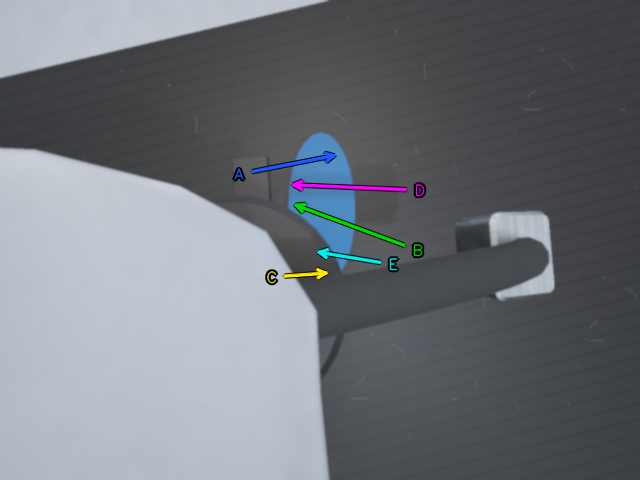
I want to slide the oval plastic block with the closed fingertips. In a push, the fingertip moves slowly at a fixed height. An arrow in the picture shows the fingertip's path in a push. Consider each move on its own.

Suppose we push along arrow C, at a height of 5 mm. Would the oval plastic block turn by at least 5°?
Yes

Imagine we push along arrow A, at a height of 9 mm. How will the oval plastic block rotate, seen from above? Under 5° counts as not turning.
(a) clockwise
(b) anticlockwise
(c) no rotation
a

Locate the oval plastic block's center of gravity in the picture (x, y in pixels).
(321, 209)

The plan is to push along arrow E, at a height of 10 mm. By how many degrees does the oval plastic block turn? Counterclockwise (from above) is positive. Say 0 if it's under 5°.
-22

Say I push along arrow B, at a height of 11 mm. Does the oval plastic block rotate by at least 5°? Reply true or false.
true
